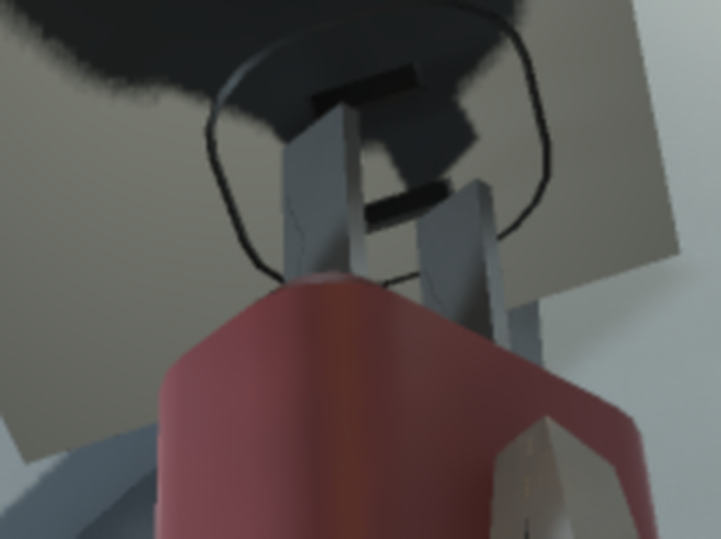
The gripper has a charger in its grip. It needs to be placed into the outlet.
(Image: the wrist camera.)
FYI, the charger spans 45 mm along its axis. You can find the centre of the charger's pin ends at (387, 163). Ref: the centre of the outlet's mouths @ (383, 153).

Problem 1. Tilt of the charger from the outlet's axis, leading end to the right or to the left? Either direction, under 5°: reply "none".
right
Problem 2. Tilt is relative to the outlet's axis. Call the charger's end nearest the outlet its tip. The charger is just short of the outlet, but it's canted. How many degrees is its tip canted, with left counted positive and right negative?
-9°
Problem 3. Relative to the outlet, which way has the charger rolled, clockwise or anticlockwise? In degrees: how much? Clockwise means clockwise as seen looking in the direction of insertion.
anticlockwise, 36°
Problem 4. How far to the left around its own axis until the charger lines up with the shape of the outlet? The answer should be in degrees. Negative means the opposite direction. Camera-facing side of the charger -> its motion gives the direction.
-36
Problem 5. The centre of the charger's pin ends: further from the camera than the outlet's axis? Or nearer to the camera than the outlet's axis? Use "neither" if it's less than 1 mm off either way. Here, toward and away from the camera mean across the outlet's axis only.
neither
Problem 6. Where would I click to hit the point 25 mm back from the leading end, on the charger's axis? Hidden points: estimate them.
(411, 500)
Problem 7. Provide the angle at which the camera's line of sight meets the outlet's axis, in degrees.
51°
